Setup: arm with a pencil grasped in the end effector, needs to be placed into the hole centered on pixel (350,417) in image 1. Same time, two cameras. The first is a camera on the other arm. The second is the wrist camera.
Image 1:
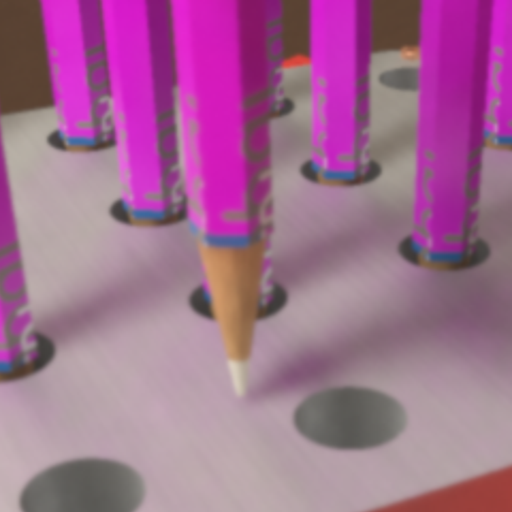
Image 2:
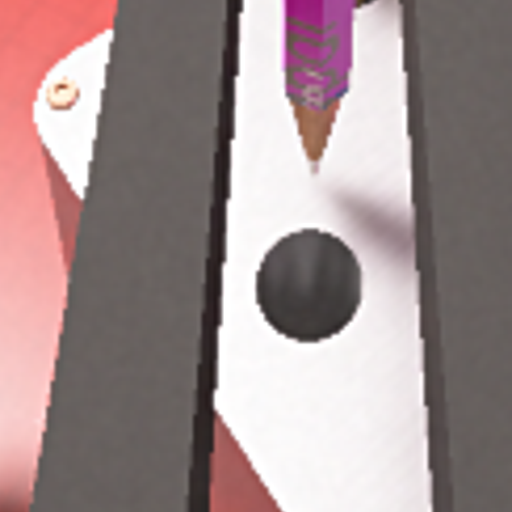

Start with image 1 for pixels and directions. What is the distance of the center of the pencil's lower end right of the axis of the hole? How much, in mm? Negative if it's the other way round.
-13.9

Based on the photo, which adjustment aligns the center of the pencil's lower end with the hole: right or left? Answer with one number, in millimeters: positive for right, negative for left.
13.9

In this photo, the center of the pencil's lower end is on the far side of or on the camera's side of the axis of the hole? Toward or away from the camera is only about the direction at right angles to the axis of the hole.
Far side

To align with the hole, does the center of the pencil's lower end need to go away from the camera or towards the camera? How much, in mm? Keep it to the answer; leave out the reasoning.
Towards, 3.9 mm

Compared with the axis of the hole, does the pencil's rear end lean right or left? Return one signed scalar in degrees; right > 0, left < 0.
0
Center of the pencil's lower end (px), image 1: (241, 393)
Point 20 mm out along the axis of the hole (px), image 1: (351, 275)
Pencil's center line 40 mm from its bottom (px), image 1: (223, 86)
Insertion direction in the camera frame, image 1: [0.00, 0.81, 0.59]
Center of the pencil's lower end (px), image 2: (314, 173)
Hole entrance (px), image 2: (309, 283)
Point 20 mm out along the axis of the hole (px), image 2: (310, 203)
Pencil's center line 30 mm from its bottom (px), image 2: (316, 43)
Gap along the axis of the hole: 1.4 mm
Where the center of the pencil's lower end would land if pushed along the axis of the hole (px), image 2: (313, 178)
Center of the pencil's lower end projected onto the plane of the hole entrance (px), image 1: (241, 402)
